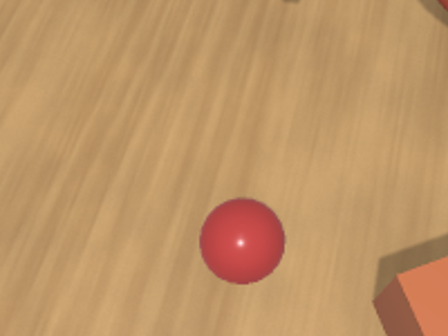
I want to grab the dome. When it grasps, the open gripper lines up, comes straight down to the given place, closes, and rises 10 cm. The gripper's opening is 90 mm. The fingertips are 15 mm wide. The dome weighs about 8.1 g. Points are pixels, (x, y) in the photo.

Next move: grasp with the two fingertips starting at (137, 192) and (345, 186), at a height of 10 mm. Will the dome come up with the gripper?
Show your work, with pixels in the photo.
Way in: clear.
The fingers overlap it by 4 mm from their tips.
They meet a corner or a slope.
That's too steep for friction to hold.
Answer: No
